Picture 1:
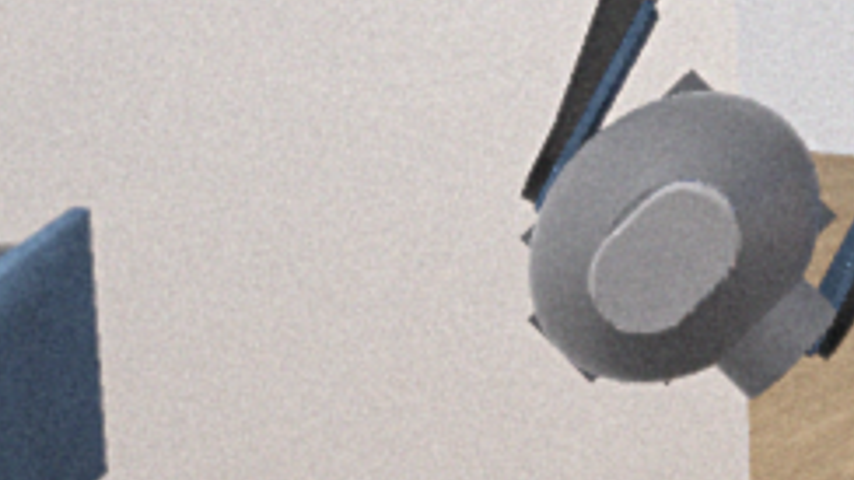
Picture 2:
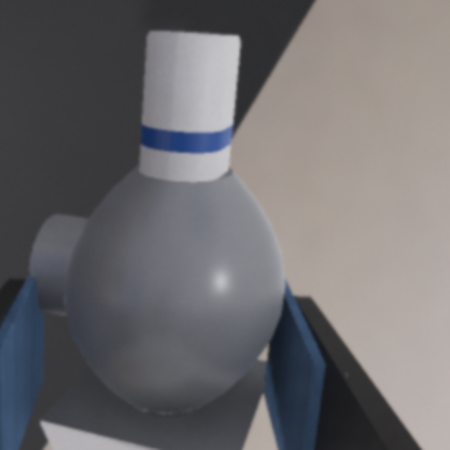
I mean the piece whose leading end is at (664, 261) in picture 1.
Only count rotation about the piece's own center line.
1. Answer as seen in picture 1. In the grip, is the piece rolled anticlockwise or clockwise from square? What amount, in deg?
17° clockwise
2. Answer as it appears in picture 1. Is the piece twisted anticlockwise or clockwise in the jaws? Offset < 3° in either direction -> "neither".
Clockwise
